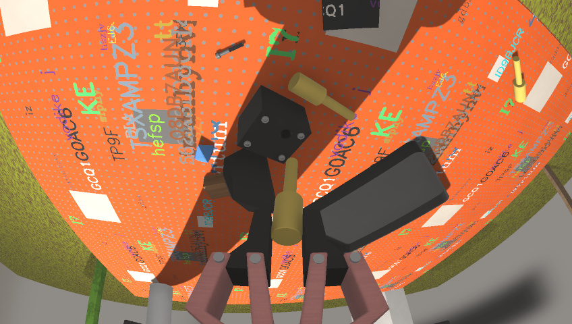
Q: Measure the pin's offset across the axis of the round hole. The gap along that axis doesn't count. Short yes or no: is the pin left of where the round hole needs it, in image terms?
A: No
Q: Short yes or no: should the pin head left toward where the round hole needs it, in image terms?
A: Yes
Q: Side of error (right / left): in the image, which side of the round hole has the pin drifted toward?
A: Right
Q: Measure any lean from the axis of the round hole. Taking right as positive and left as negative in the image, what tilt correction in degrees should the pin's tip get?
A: -8°
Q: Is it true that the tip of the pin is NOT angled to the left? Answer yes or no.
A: yes
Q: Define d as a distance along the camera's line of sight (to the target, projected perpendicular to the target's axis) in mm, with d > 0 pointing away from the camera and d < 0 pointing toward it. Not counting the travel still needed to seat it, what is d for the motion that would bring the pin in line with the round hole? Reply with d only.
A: -4
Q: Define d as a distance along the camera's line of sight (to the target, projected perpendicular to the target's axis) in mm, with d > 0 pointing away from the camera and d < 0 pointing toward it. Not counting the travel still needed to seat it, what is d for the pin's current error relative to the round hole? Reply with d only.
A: 4
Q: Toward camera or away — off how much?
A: 4 mm away from the camera.
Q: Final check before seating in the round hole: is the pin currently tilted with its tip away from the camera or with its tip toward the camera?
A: It is tilted with its tip 11° away from the camera.
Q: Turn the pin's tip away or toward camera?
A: toward
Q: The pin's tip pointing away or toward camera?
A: away
